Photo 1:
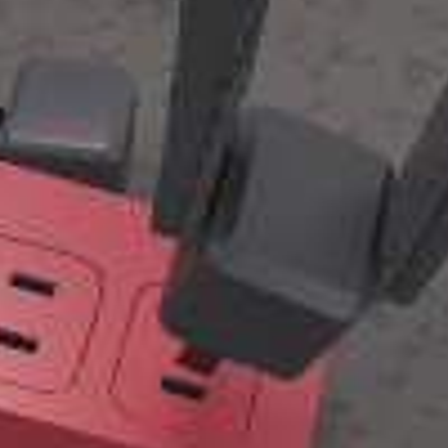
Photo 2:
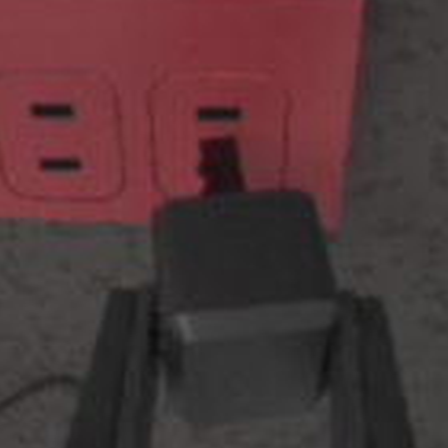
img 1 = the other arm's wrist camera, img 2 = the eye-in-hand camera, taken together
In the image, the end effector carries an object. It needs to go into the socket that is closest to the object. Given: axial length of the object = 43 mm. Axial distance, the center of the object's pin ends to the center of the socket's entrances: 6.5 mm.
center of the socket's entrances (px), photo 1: (190, 359)
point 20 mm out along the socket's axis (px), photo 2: (212, 219)
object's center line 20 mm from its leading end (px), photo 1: (246, 279)
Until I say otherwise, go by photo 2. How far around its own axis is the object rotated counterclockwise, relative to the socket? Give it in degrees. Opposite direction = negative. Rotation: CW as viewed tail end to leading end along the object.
0
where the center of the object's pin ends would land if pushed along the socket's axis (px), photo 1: (191, 357)
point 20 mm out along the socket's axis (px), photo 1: (218, 289)
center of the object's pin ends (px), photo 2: (216, 165)
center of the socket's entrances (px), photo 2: (218, 143)
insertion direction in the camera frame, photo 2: [0.04, -0.66, 0.75]
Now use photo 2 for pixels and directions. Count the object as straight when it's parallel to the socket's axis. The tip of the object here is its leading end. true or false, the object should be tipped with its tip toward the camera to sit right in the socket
false
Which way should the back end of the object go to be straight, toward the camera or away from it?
Toward the camera, by 6°.
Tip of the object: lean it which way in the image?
Right
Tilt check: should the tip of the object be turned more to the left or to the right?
right
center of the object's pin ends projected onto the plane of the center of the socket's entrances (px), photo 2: (218, 142)
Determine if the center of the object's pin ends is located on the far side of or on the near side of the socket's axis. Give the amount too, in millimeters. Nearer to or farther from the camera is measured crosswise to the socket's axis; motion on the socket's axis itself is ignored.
near side, 0.3 mm
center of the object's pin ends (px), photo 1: (199, 336)
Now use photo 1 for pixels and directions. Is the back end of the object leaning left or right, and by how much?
Right, 10°
